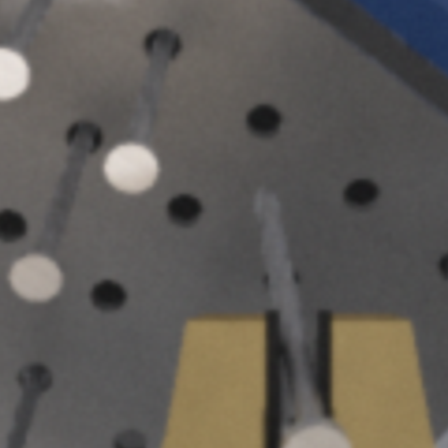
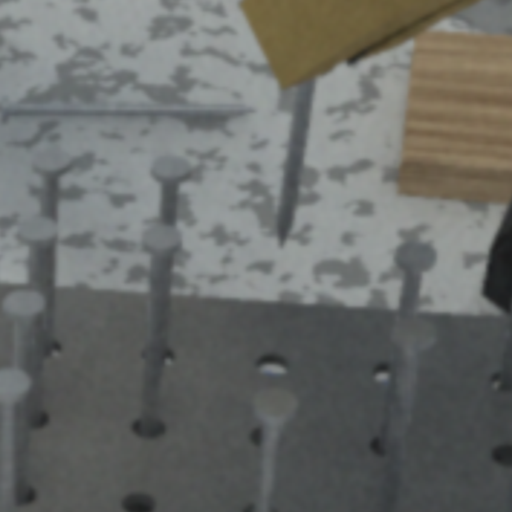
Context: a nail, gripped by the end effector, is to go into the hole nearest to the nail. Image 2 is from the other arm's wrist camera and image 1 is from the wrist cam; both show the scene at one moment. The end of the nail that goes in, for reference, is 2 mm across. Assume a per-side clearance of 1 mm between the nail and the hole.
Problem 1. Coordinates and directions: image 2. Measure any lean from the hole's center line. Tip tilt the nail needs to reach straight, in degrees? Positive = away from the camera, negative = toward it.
+7°
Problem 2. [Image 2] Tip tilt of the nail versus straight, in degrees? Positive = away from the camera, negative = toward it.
-7°
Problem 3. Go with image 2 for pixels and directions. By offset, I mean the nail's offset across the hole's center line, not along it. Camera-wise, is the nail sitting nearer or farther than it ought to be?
farther
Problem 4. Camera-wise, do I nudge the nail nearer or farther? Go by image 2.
nearer
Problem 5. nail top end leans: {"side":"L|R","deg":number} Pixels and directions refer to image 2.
{"side":"R","deg":2}
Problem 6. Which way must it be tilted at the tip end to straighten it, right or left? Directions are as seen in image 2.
right
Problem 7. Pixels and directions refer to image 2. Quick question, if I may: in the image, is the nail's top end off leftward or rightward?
It is off 2° rightward.
